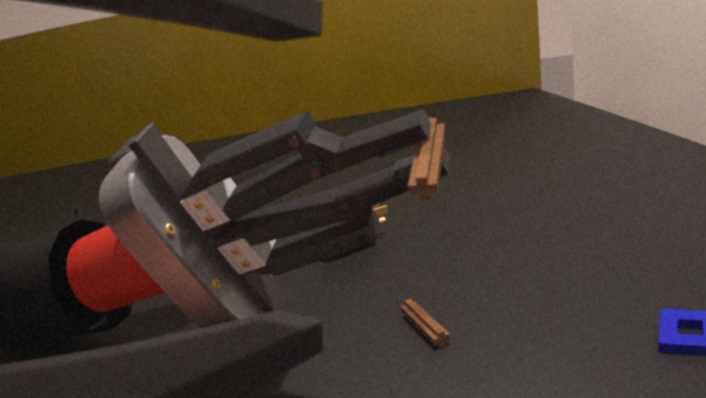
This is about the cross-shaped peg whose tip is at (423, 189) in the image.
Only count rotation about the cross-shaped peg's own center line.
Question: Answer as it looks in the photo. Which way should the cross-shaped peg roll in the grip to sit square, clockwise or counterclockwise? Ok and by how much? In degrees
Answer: counterclockwise, 19°
